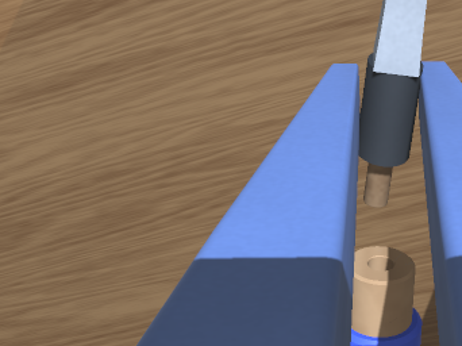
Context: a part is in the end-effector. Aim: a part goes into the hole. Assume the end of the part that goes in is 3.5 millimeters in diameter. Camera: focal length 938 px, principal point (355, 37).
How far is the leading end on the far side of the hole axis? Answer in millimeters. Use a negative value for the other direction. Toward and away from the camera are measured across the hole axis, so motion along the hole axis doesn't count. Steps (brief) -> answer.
Leading end at (375, 201), hole at (380, 263)
Gap along the axis ≈ 9.1 mm
Pushed straight in, it lands at (372, 257)
Its miss has a component of 4.8 px further from the camera
Scale that way ≈ 3.71 px/mm
Offset = 4.8 / 3.71 = 1.3 mm
Answer: +1.3

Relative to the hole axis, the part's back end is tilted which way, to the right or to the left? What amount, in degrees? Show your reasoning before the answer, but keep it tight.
Leading end at (375, 201)
20 mm back along its center line: (394, 70)
If it were straight, that would be at (382, 69)
The difference has a component of 12.2 px to the right
At about 7.37 px/mm, that's 12.2 / 7.37 = 1.7 mm
Its back end leans asin(1.7 / 20) = 5° that way, so its leading end points to the left
Answer: right, 5°
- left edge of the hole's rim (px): (367, 262)
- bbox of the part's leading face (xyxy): [363, 195, 387, 207]
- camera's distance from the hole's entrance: 13.9 cm
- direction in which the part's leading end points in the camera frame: [-0.12, 0.94, 0.31]
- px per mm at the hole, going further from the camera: 3.7
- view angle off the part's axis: 62°
